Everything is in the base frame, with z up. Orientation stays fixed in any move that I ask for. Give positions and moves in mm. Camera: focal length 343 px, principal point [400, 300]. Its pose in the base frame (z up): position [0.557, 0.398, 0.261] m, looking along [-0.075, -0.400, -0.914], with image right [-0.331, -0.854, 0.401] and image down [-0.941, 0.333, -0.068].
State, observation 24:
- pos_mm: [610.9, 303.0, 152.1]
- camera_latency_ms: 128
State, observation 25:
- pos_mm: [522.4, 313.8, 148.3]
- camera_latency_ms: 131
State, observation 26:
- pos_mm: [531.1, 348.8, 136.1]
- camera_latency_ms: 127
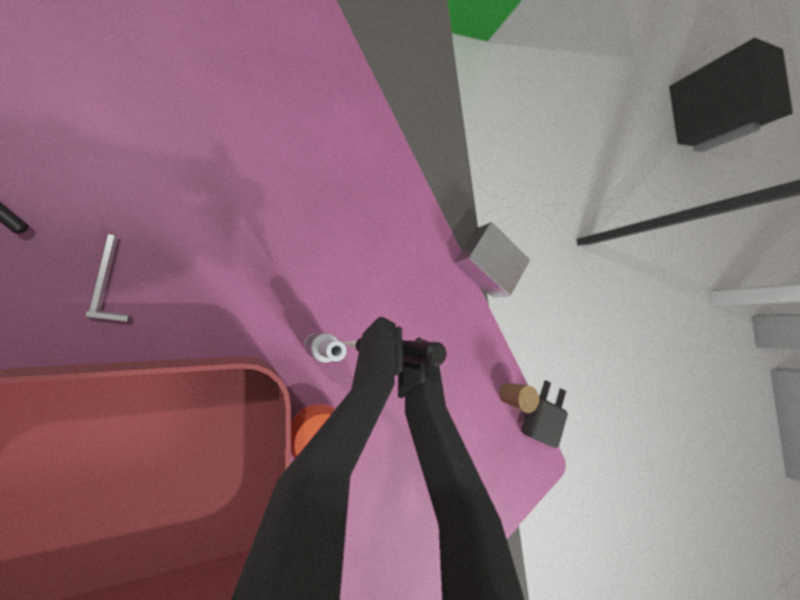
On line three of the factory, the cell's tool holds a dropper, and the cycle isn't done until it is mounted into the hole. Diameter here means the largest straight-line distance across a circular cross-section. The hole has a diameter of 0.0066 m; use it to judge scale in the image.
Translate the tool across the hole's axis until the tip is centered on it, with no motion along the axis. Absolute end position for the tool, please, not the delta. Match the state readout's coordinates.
[526.9, 351.9, 136.1]

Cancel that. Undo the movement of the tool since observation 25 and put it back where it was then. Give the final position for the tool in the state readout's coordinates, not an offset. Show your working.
Now at [531.1, 348.8, 136.1]
Move by [-8.7, -35.0, 12.2]
x: 531.1 - 8.7 = 522.4
y: 348.8 - 35.0 = 313.8
z: 136.1 + 12.2 = 148.3
Answer: [522.4, 313.8, 148.3]

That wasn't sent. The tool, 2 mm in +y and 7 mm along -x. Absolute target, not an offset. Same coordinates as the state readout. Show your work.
Now at [531.1, 348.8, 136.1]
Move by [-7.0, 2.0, 0.0]
x: 531.1 - 7.0 = 524.1
y: 348.8 + 2.0 = 350.8
z: 136.1 + 0.0 = 136.1
Answer: [524.1, 350.8, 136.1]
